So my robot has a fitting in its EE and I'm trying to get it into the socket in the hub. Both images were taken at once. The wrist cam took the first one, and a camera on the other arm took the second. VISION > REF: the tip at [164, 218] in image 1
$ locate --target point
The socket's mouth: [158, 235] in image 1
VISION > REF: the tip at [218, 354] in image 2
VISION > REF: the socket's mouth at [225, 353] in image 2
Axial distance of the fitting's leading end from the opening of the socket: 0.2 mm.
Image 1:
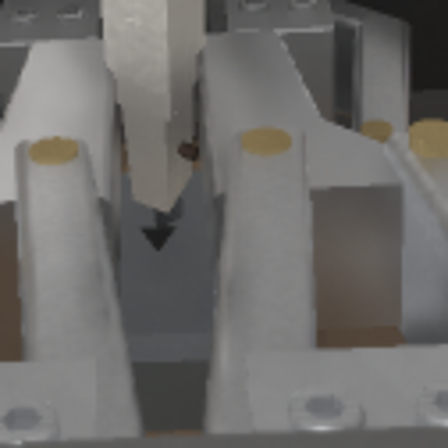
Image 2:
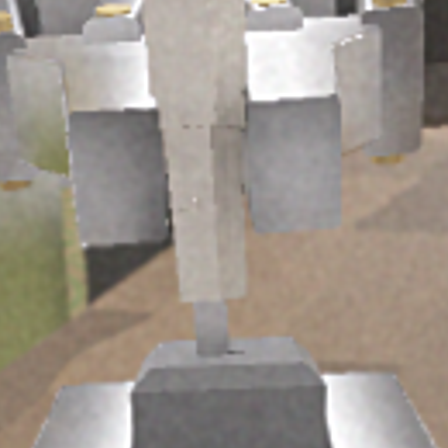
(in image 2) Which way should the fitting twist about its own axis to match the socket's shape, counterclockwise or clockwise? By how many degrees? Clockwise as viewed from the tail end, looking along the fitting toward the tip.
Can't tell exactly from this view: probably between 22° counterclockwise and 55° counterclockwise. A closer look or another angle would help.
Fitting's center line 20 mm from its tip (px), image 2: [205, 167]
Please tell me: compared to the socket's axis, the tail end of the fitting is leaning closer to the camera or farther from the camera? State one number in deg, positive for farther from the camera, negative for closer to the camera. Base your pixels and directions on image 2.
3
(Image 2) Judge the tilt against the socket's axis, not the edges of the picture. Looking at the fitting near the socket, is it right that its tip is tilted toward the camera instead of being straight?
Yes
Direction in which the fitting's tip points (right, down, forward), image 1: [0.06, 0.73, 0.68]
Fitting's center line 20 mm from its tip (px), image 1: [159, 107]
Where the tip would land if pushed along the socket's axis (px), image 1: [164, 219]
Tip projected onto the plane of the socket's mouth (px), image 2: [218, 356]
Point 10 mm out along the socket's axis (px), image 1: [152, 178]
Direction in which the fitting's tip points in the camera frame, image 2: [0.07, 0.99, 0.08]
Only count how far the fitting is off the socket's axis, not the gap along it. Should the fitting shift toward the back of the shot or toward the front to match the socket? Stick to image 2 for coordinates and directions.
Toward the back
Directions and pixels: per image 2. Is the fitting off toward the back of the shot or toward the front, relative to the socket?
Toward the front
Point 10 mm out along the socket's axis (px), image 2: [221, 261]
